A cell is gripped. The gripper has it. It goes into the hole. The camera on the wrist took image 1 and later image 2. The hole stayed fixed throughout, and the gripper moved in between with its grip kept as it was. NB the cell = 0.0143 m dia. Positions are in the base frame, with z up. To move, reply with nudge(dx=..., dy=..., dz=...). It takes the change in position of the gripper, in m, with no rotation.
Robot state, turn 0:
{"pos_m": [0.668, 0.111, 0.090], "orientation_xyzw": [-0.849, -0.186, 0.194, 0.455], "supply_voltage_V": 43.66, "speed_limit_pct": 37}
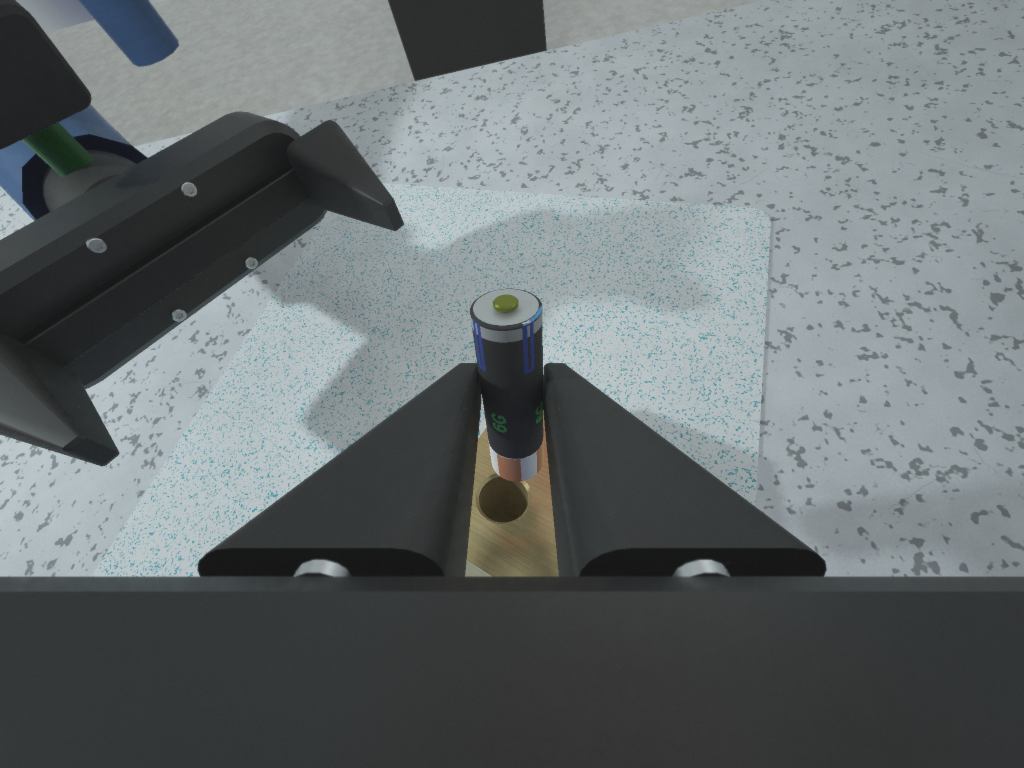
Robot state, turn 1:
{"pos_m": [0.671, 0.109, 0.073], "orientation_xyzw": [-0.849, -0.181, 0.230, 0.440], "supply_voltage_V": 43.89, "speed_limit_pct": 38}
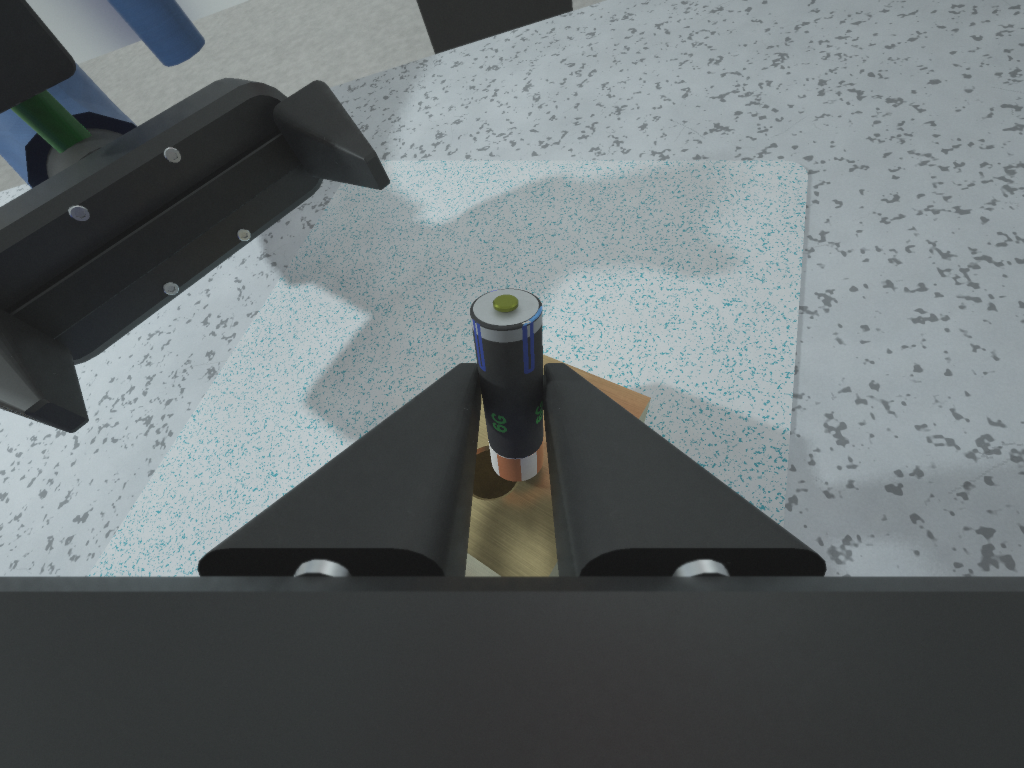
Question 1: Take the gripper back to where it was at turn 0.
nudge(dx=-0.003, dy=0.002, dz=0.017)
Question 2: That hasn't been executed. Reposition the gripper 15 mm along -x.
nudge(dx=-0.015, dy=0.000, dz=0.000)
